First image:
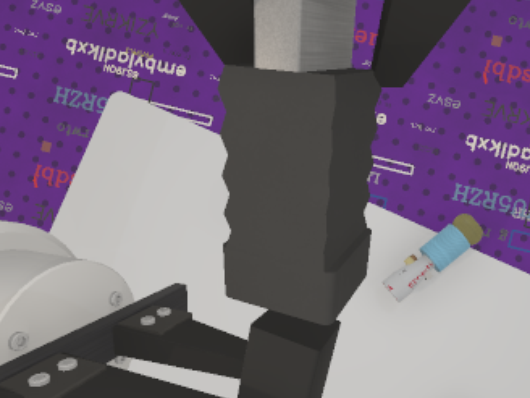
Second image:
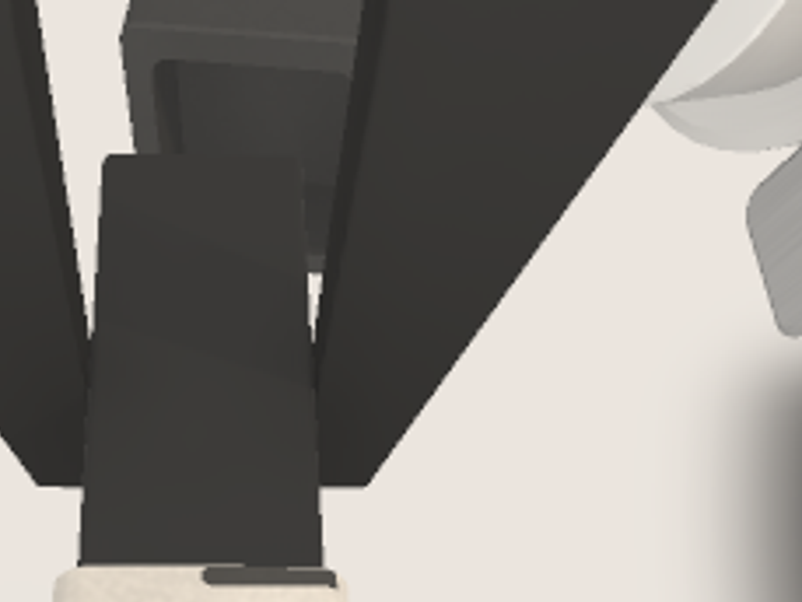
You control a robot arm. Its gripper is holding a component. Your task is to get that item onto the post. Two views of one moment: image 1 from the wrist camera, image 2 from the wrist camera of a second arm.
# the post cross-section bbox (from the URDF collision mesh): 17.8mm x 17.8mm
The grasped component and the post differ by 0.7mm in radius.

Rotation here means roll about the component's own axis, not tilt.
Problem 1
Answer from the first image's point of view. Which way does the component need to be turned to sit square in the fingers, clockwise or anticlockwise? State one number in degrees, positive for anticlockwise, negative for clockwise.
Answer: 23
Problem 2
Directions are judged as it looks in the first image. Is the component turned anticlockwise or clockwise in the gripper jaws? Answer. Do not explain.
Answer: clockwise
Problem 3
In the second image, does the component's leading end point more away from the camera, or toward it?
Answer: toward
